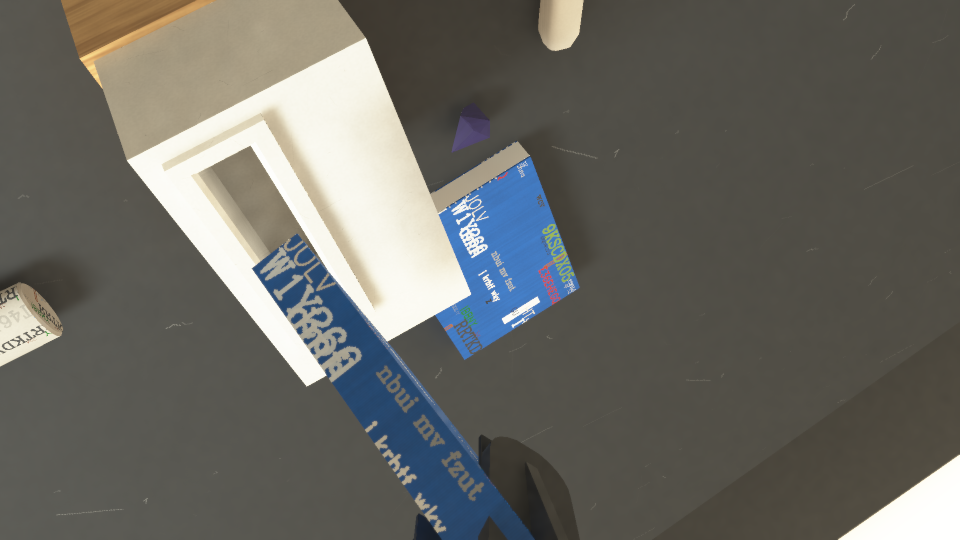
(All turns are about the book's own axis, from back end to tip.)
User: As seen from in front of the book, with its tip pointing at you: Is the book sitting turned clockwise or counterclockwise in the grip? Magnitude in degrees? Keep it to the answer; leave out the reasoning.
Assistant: counterclockwise, 27.1°
